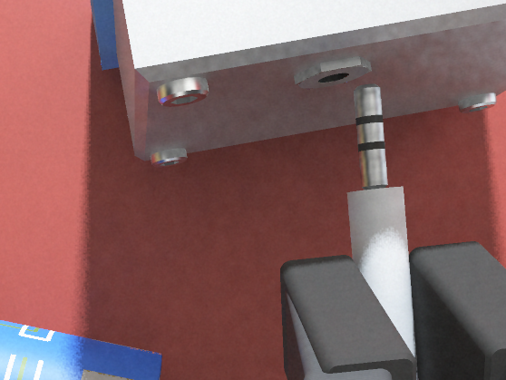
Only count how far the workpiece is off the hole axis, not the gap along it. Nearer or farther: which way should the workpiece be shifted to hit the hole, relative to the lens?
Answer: Nearer
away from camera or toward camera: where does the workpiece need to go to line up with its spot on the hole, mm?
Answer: toward camera, 8.3 mm
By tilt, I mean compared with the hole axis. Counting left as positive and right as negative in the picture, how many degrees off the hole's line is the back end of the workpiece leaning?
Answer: 5°
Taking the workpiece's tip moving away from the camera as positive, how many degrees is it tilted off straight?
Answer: -3°
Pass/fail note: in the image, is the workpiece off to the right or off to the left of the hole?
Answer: Off to the right
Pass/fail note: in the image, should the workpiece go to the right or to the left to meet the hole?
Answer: To the left
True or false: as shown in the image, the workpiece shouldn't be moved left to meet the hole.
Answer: False
